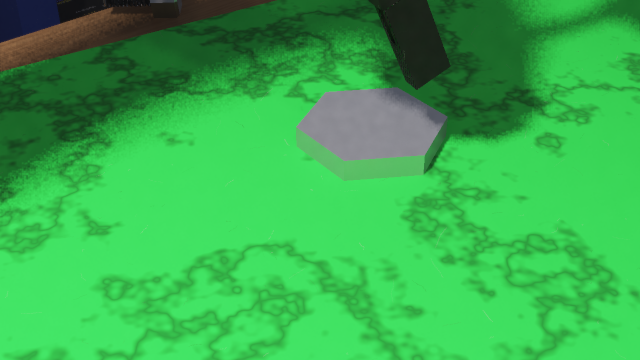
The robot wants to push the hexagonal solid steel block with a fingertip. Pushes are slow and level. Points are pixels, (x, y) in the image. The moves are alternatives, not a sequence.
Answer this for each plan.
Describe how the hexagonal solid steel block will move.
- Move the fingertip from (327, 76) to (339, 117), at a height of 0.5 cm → It slides, and turns counterclockwise by about 15° (seen from above).
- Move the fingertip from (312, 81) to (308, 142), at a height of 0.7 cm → It slides, and turns counterclockwise by about 40° (seen from above).
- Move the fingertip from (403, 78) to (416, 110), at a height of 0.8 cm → It slides, and turns clockwise by about 20° (seen from above).
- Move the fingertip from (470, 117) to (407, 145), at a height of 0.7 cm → It slides, and turns clockwise by about 35° (seen from above).
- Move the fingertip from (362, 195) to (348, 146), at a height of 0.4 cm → It slides, and turns clockwise by about 10° (seen from above).
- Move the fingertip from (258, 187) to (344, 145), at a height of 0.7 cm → It slides along with almost no turn.
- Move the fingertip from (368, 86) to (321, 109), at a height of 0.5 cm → It slides, and turns counterclockwise by about 20° (seen from above).
